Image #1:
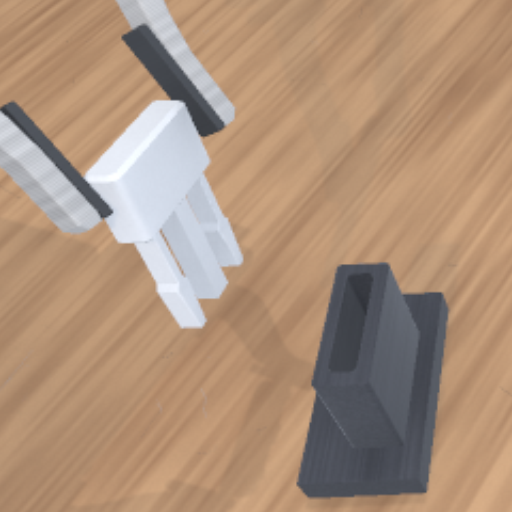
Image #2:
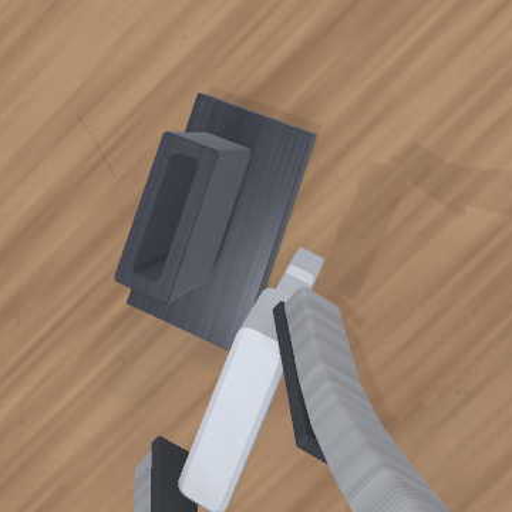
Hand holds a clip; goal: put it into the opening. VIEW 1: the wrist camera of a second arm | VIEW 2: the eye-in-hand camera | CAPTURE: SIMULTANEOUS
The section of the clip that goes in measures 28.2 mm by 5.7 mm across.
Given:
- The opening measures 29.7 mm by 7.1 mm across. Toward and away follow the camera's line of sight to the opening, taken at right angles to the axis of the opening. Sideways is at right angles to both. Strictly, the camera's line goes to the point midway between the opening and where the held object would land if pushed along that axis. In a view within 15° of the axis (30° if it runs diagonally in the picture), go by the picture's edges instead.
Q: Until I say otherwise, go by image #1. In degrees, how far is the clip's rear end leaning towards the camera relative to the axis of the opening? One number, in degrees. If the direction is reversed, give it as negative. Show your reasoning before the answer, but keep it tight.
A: If it were straight, the clip would be seen about 43° from end-on
It's seen about 54° from end-on
Its rear end leans 54 - 43 = 11° farther from the camera, so its tip points closer to the camera
=> -11
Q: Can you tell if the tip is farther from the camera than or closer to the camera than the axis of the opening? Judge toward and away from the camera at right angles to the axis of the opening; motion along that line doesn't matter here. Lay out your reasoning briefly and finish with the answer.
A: Image #1: tip at [213, 291], opening at [351, 320]
Image #2: tip at [290, 305], opening at [165, 216]
Let g be the gap along the axis, d the offset away from image #1's camera, and s the offset to the right in image #1
s ≈ -24.1 mm
In image #1 it looks 22.7 mm out along the axis: 0.6 g + 0.79 d + 0.07 s = 22.7
In image #2 it looks 24.1 mm across the axis (down is positive): 1.0 d + 0.02 s = 24.1
Solving: g = 8.3 mm, d = 24.6 mm
=> farther
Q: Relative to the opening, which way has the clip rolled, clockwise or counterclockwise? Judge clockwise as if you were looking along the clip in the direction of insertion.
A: clockwise
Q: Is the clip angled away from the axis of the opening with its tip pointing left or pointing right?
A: left
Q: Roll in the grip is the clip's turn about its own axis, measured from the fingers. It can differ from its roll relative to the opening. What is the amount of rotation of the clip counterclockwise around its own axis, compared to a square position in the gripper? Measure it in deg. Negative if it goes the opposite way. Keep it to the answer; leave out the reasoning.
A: +18
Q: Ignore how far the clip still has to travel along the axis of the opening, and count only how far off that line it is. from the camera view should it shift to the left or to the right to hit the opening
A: to the right
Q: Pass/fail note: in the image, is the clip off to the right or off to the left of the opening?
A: Off to the left
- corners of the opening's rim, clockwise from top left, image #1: [347, 274], [374, 272], [355, 371], [327, 372]
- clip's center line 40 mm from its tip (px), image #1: [148, 163]
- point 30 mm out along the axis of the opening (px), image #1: [314, 251]
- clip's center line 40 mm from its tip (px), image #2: [241, 401]
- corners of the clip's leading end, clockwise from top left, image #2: [299, 246], [325, 258], [282, 363], [257, 350]
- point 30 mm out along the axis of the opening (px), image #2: [120, 228]
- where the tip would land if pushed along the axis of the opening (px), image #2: [296, 299]
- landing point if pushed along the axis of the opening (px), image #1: [226, 308]
